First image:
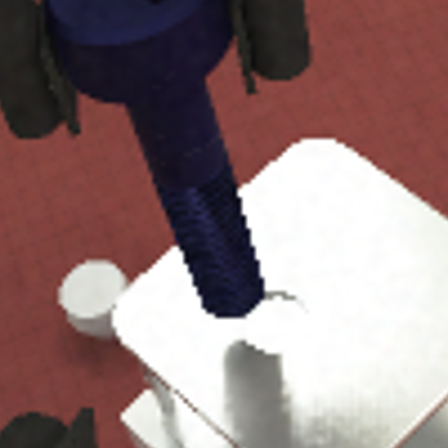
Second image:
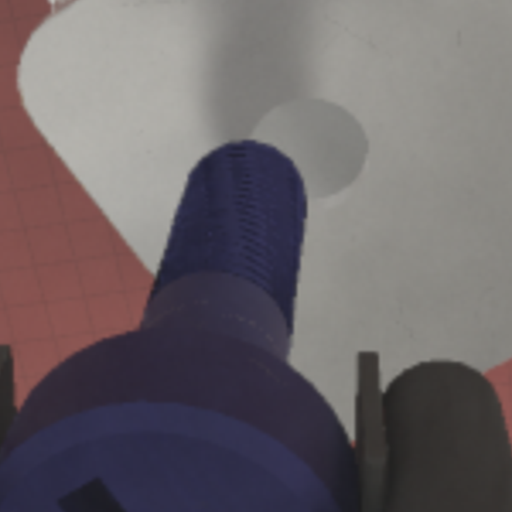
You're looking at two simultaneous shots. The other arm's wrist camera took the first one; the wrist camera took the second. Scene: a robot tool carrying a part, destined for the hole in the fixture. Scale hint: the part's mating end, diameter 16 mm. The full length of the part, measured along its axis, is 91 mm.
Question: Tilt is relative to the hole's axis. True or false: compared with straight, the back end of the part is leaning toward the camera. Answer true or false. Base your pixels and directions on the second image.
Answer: true
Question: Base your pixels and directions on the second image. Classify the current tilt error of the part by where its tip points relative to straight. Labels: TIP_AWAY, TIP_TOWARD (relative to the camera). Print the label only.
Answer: TIP_AWAY
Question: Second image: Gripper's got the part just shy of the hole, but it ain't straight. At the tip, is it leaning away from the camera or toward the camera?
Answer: Away
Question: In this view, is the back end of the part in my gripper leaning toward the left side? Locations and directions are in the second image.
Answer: Yes
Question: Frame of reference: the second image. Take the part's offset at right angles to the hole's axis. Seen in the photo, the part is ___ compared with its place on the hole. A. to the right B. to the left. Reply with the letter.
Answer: B
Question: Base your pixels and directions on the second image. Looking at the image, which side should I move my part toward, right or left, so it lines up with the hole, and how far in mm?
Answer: Right, 7.9 mm
